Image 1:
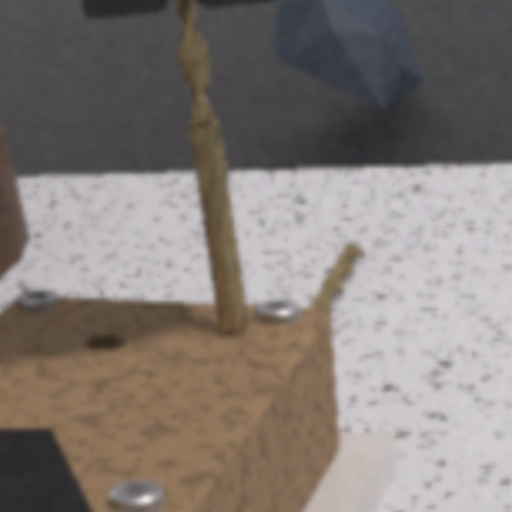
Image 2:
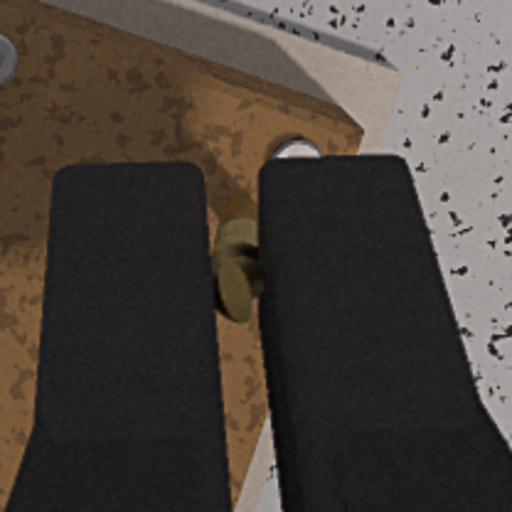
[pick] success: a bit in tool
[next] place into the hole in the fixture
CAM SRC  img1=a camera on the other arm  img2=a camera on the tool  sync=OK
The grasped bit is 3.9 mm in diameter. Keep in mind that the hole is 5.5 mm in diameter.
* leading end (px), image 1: (234, 330)
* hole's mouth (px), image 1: (106, 342)
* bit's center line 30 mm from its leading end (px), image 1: (199, 97)
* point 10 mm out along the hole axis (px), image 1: (99, 268)
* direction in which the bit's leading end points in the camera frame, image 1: [0.17, 0.98, 0.08]
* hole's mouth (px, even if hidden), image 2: (79, 216)
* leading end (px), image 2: (240, 214)
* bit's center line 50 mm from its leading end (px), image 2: (236, 272)
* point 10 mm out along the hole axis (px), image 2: (74, 238)
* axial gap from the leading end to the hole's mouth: 0.4 mm
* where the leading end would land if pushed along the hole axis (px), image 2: (240, 213)
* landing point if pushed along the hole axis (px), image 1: (235, 333)
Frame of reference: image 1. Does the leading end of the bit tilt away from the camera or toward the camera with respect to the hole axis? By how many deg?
toward, 7°
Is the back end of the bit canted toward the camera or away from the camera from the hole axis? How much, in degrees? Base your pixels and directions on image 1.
away, 7°
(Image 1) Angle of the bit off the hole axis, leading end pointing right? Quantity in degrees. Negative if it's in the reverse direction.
4
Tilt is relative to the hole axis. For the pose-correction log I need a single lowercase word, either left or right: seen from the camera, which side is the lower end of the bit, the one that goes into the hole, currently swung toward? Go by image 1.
right
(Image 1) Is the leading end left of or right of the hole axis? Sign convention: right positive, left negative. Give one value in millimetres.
16.2
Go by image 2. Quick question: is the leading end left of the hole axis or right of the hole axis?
right
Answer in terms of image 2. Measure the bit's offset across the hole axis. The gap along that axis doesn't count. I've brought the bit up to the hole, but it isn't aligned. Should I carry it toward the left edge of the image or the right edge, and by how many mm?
The left edge, 16.2 mm
